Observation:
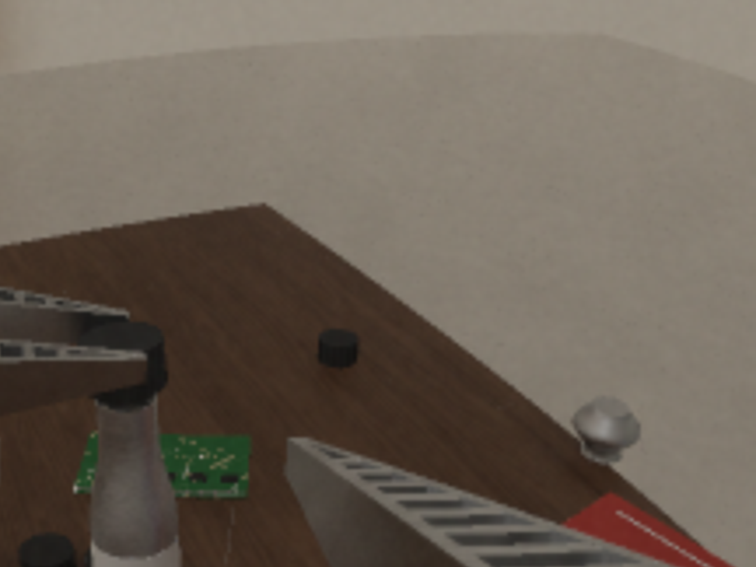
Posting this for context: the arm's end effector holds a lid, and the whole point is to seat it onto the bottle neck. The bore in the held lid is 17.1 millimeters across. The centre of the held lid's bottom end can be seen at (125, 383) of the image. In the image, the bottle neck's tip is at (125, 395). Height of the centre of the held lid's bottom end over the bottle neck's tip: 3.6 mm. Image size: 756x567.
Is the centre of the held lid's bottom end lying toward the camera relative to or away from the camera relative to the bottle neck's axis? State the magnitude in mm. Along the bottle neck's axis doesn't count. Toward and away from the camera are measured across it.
0.1 mm toward
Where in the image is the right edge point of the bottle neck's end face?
(156, 393)
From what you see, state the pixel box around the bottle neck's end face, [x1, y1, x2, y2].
[94, 380, 156, 411]
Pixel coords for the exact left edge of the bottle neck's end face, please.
(94, 397)
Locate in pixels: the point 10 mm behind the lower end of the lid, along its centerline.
(121, 349)
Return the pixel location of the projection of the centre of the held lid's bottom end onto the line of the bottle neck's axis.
(125, 383)
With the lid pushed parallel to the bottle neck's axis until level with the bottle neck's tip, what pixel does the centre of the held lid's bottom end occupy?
(126, 395)
